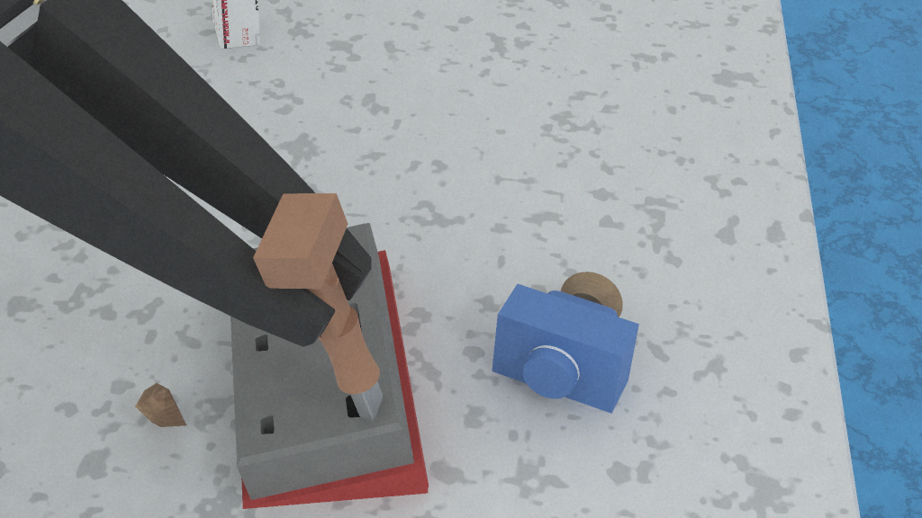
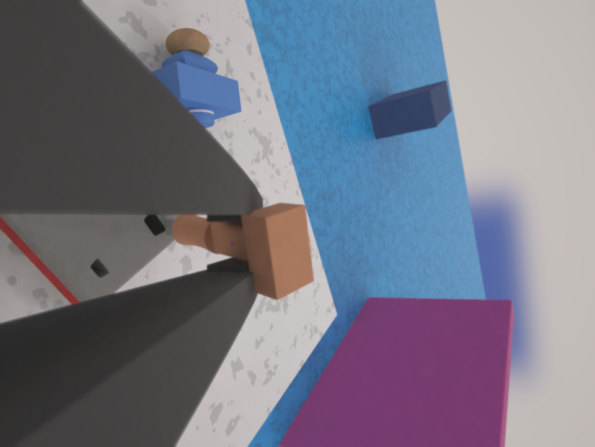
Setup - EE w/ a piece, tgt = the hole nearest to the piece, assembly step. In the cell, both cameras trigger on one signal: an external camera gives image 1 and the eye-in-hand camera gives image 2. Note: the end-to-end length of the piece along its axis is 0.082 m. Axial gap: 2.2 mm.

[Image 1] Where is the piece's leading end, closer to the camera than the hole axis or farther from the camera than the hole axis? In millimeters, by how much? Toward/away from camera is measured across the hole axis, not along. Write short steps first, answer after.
Image 1: leading end at (371, 407), hole at (356, 405)
Image 2: leading end at (170, 225), hole at (154, 224)
Let g be the gap along the axis, d the offset away from image 1's camera, and s the offset to the right in image 1
s ≈ 4.5 mm
In image 1 it looks -2.2 mm out along the axis: 0.69 g + 0.72 d - 0.01 s = -2.2
In image 2 it looks 7.0 mm out along the axis: 0.47 g - 0.69 d + 0.56 s = 7.0
Solving: g = 2.1 mm, d = -5.0 mm
=> closer, 5.0 mm
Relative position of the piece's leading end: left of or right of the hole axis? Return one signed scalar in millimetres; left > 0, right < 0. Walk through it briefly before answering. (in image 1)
Leading end at (371, 407), hole at (356, 405)
Gap along the axis ≈ 2.2 mm
Pushed straight in, it lands at (372, 411)
Its miss has a component of 13.7 px right
Scale that way ≈ 3.06 px/mm
Offset = 13.7 / 3.06 = 4.5 mm
=> -4.5
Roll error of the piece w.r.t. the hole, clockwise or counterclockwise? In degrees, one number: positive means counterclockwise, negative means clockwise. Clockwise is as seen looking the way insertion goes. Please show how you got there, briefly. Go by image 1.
Across its leading end, its midline runs from (363, 407) to (378, 407)
Matched to the hole, that would run from (363, 409) to (379, 405)
So it's rolled about 23° clockwise
=> -23
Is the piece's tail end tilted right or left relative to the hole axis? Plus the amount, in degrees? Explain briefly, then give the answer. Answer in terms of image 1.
Leading end at (371, 407)
50 mm back along its center line: (327, 302)
If it were straight, that would be at (337, 298)
The difference has a component of 11.1 px left
At about 3.33 px/mm, that's 11.1 / 3.33 = 3.3 mm
Its tail end leans asin(3.3 / 50) = 4° that way, so its leading end points right
=> left, 4 degrees
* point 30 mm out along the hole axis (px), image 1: (336, 342)
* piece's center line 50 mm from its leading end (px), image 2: (233, 239)
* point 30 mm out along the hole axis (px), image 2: (190, 228)
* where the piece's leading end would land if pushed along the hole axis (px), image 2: (168, 225)
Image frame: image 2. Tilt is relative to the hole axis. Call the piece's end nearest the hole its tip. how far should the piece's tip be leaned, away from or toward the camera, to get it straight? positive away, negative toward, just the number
-2°
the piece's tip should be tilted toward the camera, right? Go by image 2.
yes
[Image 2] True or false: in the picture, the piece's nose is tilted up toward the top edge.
True
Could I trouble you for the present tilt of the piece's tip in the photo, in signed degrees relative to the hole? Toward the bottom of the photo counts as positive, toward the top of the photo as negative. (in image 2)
-3°
